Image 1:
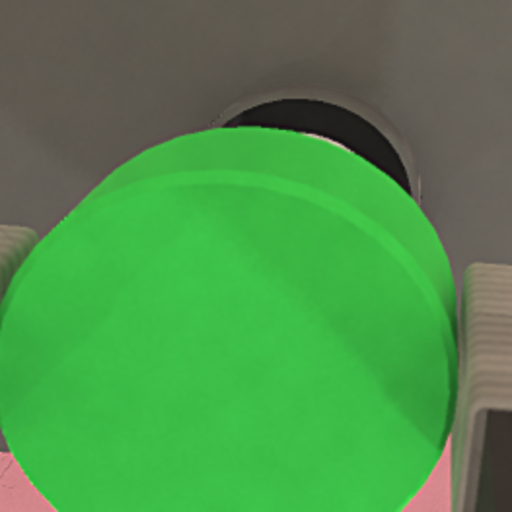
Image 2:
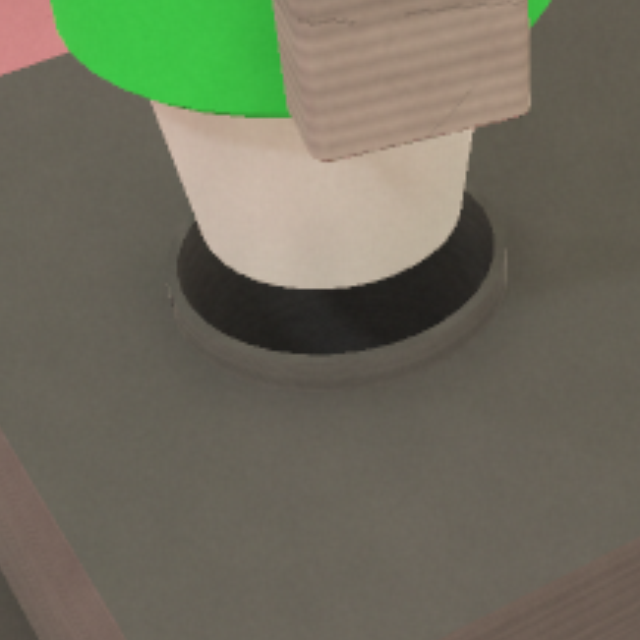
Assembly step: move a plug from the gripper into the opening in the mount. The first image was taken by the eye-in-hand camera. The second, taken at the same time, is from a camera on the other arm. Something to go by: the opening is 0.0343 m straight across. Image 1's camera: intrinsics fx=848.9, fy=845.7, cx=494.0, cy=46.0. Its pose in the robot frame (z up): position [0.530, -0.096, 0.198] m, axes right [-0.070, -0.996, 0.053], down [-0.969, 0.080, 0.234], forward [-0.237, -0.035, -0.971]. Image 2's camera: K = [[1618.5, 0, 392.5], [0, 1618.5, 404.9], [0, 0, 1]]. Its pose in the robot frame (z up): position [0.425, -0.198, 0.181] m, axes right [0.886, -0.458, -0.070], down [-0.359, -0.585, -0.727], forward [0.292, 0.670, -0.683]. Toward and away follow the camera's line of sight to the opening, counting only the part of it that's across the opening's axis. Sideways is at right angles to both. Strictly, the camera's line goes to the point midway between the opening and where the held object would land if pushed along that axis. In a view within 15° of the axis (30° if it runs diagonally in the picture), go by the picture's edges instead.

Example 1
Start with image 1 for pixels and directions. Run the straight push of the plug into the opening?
Yes. It's lined up and straight, so slide it straight in.
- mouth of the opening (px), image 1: (301, 203)
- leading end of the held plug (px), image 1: (295, 220)
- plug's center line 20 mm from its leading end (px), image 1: (267, 288)
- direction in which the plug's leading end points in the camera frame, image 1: [-0.06, -0.23, 0.97]
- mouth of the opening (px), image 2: (335, 249)
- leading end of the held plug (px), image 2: (330, 206)
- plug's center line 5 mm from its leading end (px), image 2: (326, 166)
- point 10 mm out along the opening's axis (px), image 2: (326, 172)
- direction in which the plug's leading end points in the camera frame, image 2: [0.06, 0.73, 0.68]
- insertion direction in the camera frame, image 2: [0.07, 0.73, 0.68]
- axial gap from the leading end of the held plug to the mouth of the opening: 5.8 mm
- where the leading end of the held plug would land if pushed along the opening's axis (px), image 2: (335, 249)
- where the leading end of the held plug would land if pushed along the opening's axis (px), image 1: (301, 204)
